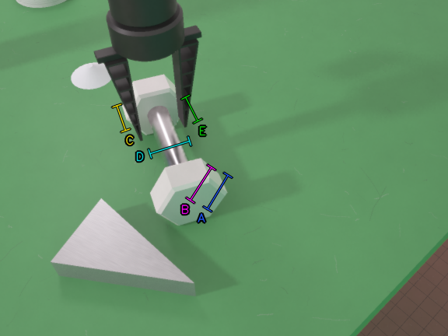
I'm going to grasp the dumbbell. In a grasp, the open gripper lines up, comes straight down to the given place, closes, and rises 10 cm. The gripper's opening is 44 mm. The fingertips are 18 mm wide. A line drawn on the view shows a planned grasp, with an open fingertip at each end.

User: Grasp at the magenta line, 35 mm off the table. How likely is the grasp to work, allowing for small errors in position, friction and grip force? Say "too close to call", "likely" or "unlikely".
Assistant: unlikely
